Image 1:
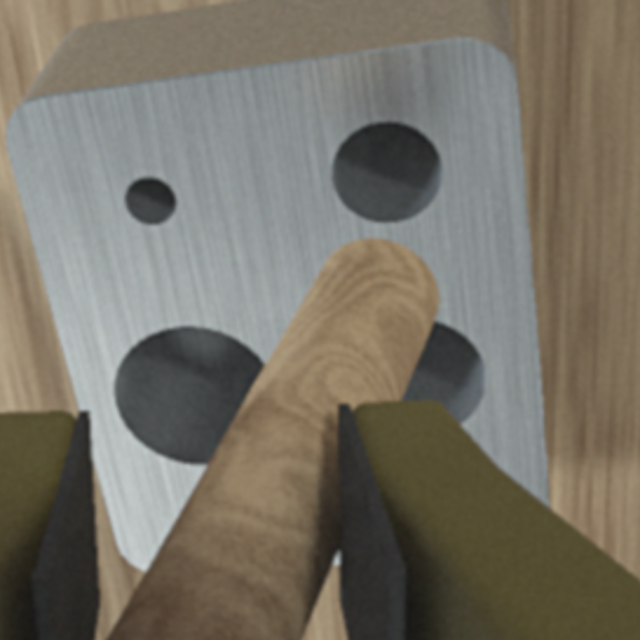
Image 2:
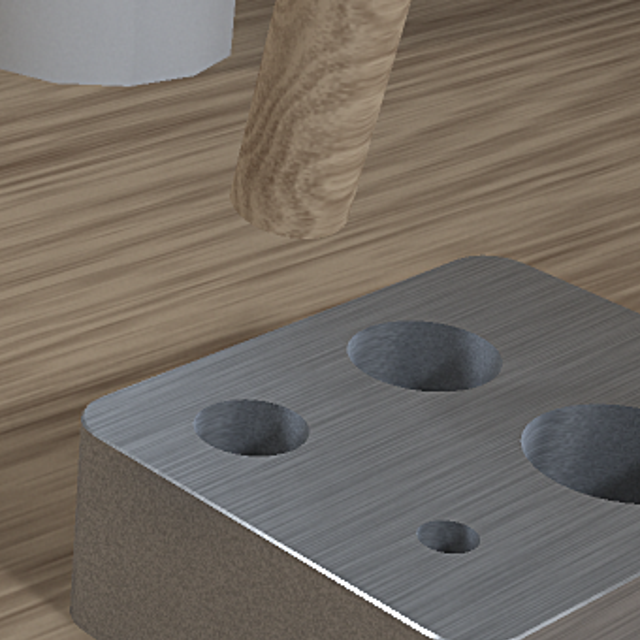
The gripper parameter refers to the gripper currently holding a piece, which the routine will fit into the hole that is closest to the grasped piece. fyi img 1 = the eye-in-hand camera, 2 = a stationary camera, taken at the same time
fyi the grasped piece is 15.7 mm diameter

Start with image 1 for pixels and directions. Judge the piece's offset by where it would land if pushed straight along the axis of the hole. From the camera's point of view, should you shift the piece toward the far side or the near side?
The near side
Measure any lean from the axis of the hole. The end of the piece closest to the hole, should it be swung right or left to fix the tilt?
It should be swung left.
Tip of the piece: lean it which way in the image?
Left
